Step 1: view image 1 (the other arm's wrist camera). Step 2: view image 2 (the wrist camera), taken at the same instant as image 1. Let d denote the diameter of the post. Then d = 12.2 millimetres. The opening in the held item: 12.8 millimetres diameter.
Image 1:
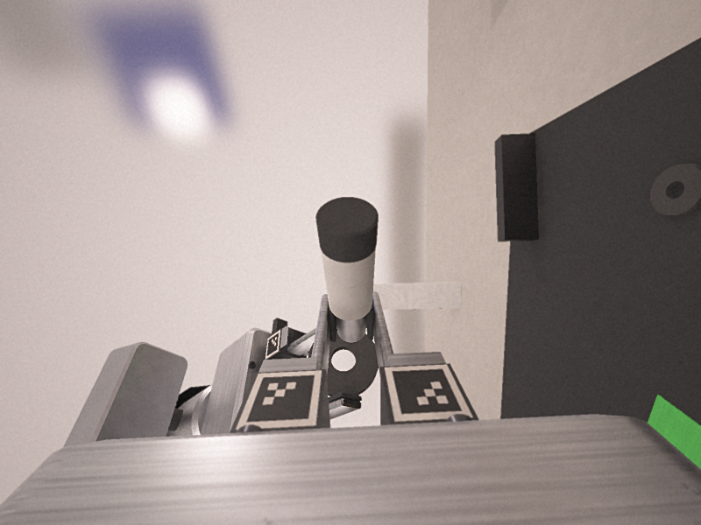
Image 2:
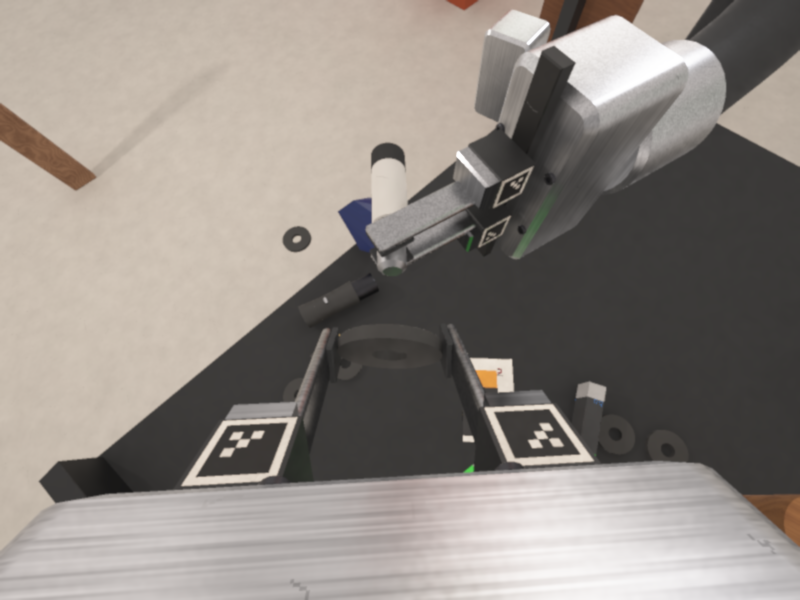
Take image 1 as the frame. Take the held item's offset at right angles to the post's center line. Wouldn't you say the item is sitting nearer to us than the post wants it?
No

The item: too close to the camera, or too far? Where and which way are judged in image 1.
Too far

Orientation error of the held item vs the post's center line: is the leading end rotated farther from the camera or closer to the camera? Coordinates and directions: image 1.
Closer

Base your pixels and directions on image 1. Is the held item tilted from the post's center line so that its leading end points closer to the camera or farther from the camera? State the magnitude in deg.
5° closer
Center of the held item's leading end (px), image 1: [343, 358]
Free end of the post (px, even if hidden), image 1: [351, 331]
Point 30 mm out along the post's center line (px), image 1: [352, 359]
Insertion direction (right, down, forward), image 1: [-0.01, -0.65, -0.76]
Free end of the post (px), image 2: [392, 271]
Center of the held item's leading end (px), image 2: [390, 342]
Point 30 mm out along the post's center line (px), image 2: [395, 342]
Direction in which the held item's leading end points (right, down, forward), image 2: [0.03, -0.91, 0.42]
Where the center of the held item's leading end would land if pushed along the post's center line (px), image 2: [388, 266]
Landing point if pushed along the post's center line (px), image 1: [340, 328]

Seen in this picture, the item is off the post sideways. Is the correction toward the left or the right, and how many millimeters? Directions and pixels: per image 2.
Toward the right, 1.7 mm

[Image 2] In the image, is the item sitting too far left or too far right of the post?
Left
